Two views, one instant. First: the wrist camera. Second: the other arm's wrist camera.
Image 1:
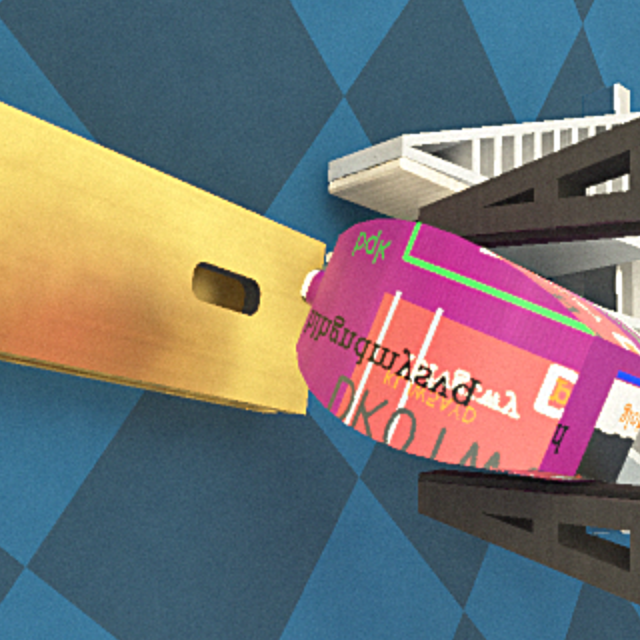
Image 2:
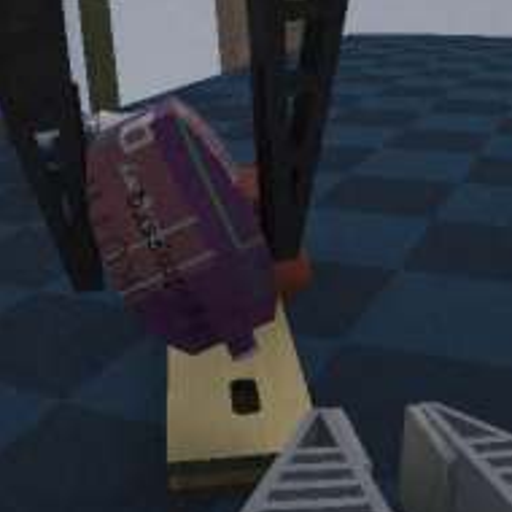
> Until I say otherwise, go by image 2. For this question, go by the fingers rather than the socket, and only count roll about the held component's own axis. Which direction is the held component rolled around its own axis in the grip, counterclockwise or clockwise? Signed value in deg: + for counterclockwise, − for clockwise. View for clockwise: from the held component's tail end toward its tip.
-11
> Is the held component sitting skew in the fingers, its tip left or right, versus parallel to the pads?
right
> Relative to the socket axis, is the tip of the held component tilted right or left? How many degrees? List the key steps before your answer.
Tip at (243, 343)
30 mm back along its center line: (170, 198)
If it were straight, that would be at (232, 183)
The difference has a component of 63.0 px left
At about 5.96 px/mm, that's 63.0 / 5.96 = 10.6 mm
Its tail end leans asin(10.6 / 30) = 21° that way, so its tip points right
So: right, 21 degrees
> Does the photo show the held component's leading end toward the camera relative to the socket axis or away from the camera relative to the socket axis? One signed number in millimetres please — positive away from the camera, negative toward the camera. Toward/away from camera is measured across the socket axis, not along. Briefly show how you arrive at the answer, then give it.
Image 2: tip at (243, 343), socket at (244, 395)
Image 1: tip at (334, 293), socket at (227, 289)
Let g be the gap along the axis, d the offset away from image 2's camera, and s the offset to the right in image 2
s ≈ 0.5 mm
In image 2 it looks 9.6 mm out along the axis: 0.85 g + 0.52 d = 9.6
In image 1 it looks 14.5 mm out along the axis: 0.7 g - 0.67 d + 0.23 s = 14.5
Solving: g = 14.9 mm, d = -5.9 mm
So: -5.9
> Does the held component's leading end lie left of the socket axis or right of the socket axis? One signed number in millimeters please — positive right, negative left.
0.5
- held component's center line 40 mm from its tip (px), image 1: (572, 400)
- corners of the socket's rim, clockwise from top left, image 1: (195, 258), (262, 282), (257, 318), (189, 297)
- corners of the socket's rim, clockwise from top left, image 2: (228, 379), (255, 377), (262, 412), (233, 415)
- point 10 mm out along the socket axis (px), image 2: (241, 351)
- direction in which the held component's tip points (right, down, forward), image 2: [0.43, 0.84, 0.32]
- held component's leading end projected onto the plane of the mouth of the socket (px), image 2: (248, 411)
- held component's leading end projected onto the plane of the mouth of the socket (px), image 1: (256, 297)
